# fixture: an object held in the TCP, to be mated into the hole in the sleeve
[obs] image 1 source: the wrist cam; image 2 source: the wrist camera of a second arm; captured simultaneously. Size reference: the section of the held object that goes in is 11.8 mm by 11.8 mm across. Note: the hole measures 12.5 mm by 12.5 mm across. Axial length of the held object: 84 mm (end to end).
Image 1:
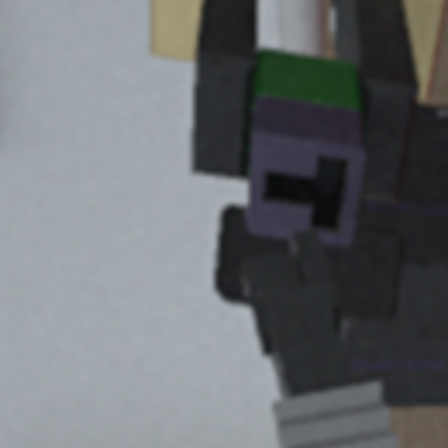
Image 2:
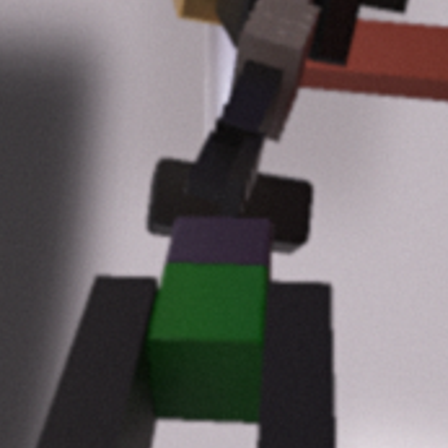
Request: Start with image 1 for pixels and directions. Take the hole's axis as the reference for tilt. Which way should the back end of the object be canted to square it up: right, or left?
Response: It should be canted left.
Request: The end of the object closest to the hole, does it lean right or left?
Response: It leans left.
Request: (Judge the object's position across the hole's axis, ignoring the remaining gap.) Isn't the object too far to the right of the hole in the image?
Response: No
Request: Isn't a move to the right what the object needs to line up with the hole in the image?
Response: Yes
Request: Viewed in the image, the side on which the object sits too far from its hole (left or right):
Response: Left
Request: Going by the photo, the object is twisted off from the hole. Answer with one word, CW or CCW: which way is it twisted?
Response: CCW
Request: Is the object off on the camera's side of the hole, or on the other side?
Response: the other side
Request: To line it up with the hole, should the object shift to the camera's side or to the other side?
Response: the camera's side
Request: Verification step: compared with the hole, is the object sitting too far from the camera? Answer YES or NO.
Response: YES
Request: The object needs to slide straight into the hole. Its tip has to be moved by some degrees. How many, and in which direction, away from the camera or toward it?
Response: 12 degrees, away from the camera.
